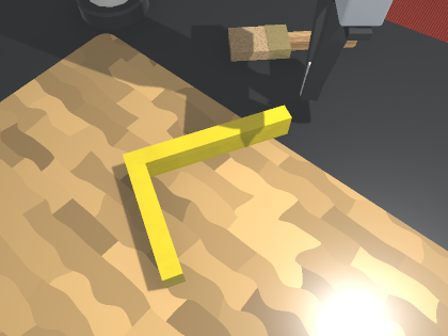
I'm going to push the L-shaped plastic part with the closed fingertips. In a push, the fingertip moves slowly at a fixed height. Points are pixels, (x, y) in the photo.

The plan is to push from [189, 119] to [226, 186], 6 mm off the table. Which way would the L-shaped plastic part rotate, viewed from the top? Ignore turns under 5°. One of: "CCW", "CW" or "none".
CW
